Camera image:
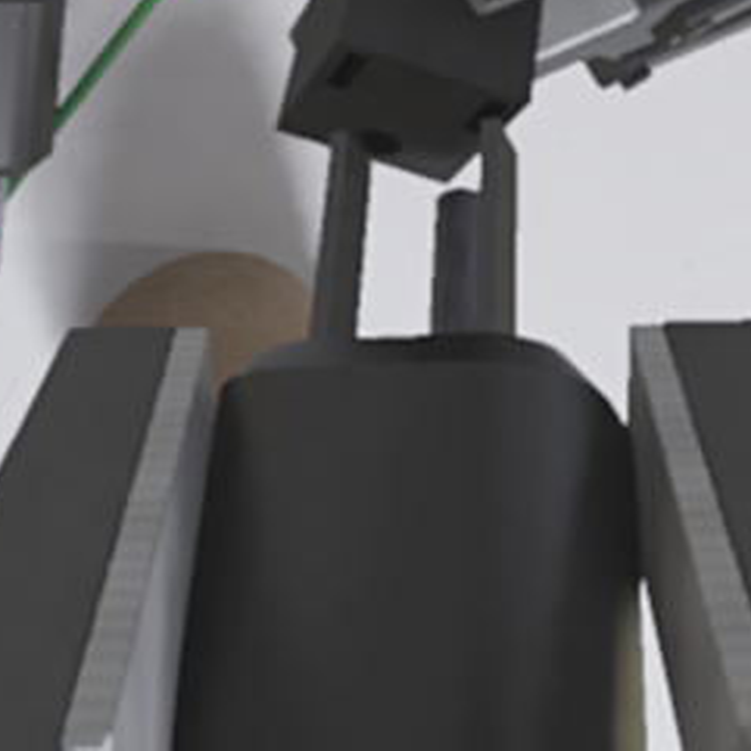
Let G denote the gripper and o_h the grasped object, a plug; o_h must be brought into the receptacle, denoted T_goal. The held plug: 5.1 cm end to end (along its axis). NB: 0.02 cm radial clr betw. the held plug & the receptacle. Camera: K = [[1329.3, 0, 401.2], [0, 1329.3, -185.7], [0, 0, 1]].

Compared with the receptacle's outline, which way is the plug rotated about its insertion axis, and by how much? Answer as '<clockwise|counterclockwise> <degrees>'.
counterclockwise 38
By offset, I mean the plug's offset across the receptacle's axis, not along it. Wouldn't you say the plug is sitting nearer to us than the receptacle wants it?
Yes
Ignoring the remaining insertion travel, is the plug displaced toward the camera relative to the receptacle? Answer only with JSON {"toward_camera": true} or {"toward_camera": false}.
{"toward_camera": true}
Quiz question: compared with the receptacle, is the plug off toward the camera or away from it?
Toward it
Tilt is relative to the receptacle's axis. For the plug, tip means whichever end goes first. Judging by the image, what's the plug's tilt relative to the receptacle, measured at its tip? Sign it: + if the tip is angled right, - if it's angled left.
-6°
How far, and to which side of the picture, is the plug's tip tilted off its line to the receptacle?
6° to the left
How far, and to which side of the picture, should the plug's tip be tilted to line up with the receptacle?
6° to the right
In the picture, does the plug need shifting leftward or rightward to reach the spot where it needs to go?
It needs shifting leftward.
